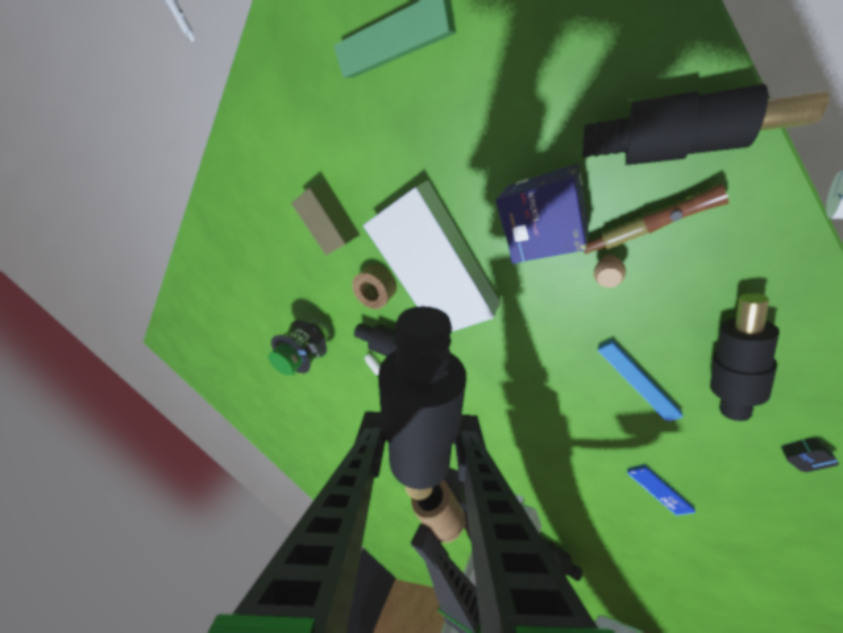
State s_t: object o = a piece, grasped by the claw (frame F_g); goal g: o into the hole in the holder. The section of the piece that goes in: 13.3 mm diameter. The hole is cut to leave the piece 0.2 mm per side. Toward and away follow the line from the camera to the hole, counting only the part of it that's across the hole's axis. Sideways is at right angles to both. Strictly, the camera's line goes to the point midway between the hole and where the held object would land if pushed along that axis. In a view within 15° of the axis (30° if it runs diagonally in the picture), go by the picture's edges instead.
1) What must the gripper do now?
Tilt the piece's tail end 18° left and 13° away from the camera, pivoting on its tip. Move the piece 1.7 mm right and 2.1 mm away from the camera. Then guide it straight in.
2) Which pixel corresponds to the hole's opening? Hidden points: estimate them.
x=429, y=496
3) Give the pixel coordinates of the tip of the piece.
x=418, y=486
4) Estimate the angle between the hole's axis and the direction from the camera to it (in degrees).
34
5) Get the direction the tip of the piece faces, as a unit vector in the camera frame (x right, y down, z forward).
[-0.02, 0.82, 0.57]
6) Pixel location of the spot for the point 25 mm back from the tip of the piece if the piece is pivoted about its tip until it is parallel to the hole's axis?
x=398, y=457
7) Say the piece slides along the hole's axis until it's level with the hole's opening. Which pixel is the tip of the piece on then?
x=429, y=501
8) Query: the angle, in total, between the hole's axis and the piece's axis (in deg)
22
